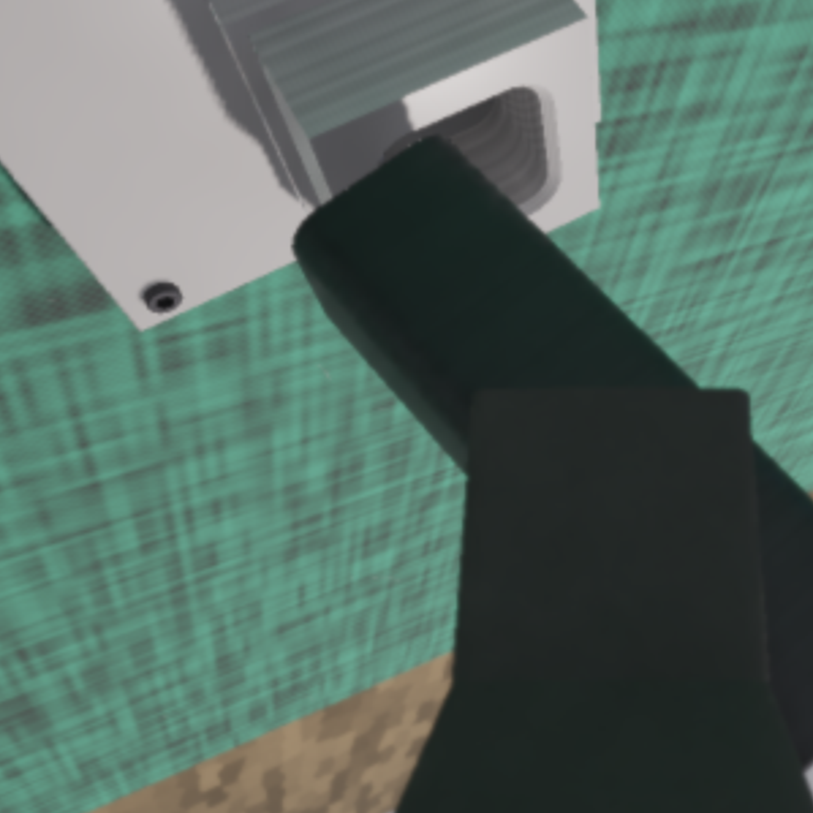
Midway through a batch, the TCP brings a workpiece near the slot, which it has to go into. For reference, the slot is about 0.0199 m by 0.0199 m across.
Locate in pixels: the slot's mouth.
[474, 178]

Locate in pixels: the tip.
[385, 231]

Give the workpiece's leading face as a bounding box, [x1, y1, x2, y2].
[279, 119, 472, 330]

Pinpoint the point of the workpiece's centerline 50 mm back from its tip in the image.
[719, 587]

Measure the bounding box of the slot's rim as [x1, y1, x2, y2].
[378, 82, 555, 263]

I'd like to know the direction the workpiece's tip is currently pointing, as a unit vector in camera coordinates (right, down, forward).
[-0.66, -0.68, 0.31]

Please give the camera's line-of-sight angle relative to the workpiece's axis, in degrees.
56 deg

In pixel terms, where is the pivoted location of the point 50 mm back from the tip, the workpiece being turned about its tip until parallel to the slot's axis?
[630, 646]

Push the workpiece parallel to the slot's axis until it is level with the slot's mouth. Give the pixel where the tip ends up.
[351, 172]

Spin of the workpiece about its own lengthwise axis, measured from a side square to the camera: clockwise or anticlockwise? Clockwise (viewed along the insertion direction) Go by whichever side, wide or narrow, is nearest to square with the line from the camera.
Clockwise

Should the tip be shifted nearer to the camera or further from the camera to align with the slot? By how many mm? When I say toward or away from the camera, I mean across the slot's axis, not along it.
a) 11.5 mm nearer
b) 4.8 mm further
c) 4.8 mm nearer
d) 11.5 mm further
d

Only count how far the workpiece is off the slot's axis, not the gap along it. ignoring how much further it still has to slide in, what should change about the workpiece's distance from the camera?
make it farther

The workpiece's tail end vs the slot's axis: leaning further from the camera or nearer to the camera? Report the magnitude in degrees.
Further, 4 deg

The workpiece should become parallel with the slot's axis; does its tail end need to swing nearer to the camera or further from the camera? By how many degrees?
Nearer, 4 deg

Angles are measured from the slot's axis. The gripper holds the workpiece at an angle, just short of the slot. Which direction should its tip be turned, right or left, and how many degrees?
Right, 11 degrees

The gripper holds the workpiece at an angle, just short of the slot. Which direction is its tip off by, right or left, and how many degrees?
Left, 11 degrees
